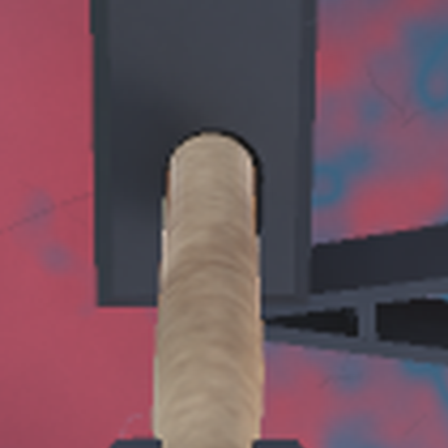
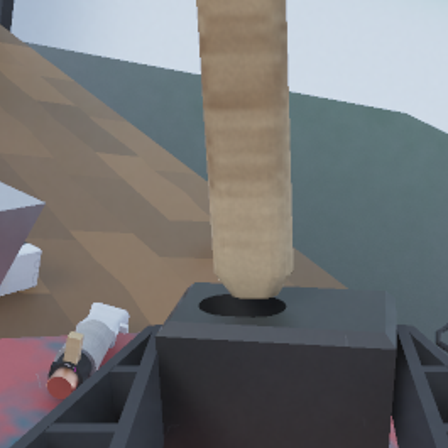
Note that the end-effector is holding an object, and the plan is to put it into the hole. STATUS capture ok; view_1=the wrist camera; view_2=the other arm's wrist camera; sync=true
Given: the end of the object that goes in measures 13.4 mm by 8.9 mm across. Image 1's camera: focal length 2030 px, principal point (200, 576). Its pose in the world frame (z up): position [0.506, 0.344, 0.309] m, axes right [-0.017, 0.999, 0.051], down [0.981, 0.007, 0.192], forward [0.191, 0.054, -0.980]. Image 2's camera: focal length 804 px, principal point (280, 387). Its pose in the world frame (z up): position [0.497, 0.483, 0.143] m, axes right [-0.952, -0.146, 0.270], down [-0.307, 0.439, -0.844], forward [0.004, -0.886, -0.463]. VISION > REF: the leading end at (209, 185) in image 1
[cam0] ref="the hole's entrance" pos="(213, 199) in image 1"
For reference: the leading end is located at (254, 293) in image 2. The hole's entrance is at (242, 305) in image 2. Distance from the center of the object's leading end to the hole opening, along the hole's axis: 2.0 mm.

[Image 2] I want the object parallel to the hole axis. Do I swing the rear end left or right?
Right
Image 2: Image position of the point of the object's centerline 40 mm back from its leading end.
(243, 36)
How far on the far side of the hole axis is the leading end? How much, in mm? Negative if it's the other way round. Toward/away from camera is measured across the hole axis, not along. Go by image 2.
0.2
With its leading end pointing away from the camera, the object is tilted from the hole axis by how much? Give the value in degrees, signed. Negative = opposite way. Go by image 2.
-3
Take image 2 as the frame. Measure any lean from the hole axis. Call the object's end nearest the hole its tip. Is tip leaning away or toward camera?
toward
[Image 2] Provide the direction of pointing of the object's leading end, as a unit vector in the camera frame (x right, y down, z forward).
[0.03, 0.92, 0.39]
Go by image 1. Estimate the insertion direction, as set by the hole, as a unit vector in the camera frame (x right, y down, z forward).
[-0.04, -0.45, 0.89]
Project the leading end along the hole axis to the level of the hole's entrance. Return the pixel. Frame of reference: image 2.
(254, 304)
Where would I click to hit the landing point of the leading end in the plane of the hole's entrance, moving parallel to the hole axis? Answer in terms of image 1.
(208, 180)
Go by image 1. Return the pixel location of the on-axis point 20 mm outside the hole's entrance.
(223, 257)
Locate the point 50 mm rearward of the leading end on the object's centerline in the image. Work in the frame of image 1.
(207, 376)
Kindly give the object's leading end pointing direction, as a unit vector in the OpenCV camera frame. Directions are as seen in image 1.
[0.01, -0.49, 0.87]
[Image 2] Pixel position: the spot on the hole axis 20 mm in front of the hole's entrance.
(240, 187)
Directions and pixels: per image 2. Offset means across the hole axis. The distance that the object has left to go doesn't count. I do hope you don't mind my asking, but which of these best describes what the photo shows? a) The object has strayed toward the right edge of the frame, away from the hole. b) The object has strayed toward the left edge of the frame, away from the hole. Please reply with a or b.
a
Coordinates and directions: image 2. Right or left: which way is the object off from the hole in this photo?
It's off to the right.
